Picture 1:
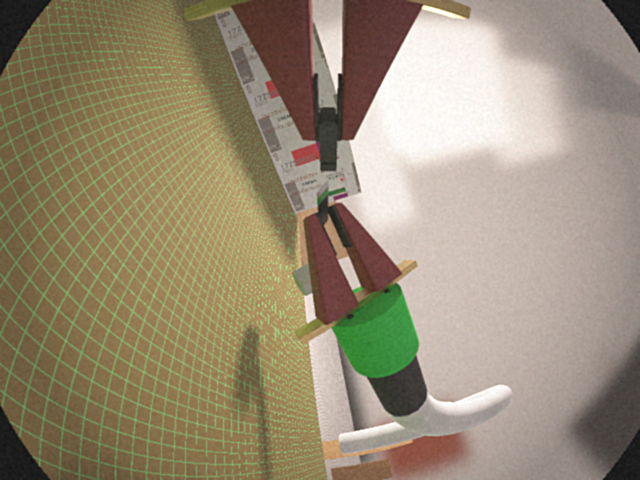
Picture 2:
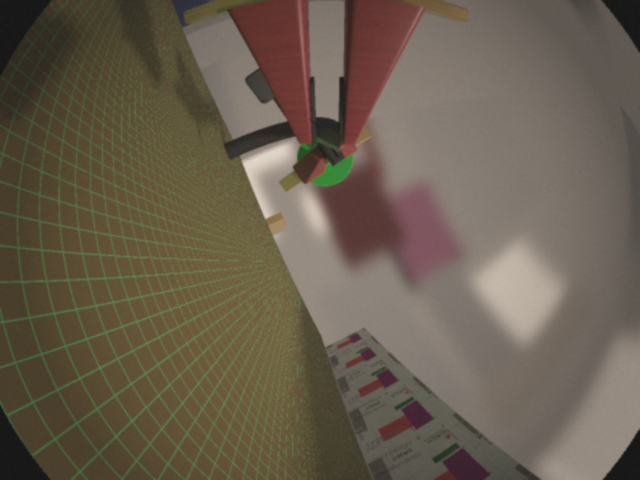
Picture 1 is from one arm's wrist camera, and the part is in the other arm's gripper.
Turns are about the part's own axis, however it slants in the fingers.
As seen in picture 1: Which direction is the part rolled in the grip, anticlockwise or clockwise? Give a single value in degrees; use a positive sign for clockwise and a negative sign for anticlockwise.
-29
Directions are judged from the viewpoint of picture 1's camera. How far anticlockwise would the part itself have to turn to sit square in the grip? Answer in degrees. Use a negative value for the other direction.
-29
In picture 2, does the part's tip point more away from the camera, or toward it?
Away
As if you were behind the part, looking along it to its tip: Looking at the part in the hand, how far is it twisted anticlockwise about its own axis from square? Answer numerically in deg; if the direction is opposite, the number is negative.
-29
